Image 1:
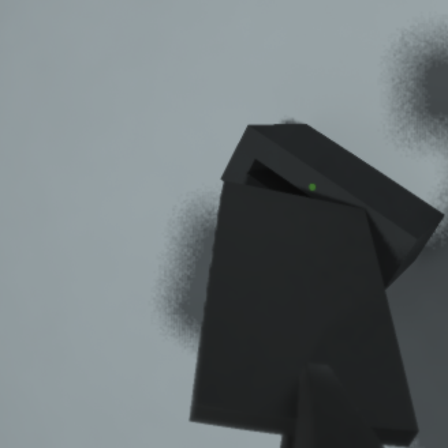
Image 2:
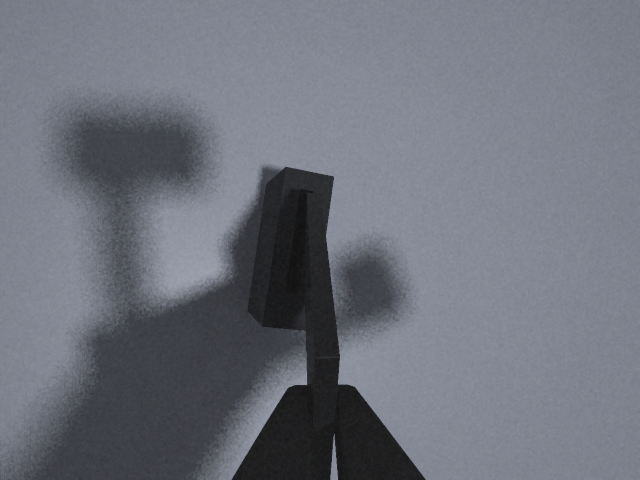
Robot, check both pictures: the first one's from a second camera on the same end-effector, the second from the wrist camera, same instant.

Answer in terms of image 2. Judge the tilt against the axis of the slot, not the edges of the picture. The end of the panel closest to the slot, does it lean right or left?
It leans right.
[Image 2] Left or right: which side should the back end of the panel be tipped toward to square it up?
Right
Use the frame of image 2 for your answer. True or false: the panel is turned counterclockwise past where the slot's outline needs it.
True
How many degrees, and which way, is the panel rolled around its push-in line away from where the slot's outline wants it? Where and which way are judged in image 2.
12° counterclockwise.
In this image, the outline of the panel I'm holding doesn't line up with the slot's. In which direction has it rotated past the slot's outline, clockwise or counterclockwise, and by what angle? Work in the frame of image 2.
Counterclockwise, 12°.
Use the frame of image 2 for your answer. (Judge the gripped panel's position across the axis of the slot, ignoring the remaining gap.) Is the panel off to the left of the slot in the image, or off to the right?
It's off to the right.
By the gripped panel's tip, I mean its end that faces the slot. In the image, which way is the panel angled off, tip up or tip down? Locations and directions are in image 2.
Tip up
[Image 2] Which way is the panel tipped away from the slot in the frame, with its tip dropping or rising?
rising
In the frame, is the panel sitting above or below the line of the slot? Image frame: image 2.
Below
